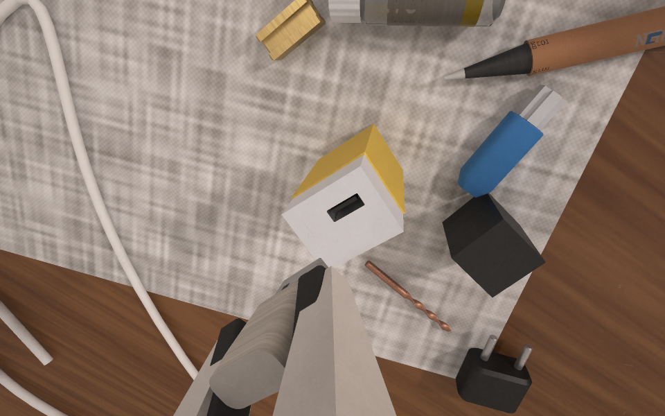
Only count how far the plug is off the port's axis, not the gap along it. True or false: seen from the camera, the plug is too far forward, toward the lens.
False
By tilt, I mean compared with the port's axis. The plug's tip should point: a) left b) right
a
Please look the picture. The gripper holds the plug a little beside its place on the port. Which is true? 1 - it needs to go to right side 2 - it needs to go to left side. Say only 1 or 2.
1
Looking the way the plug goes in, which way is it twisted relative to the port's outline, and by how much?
Counterclockwise, 5°
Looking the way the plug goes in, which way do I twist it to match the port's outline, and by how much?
Clockwise, 5°
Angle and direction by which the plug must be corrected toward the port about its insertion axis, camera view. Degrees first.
5° clockwise
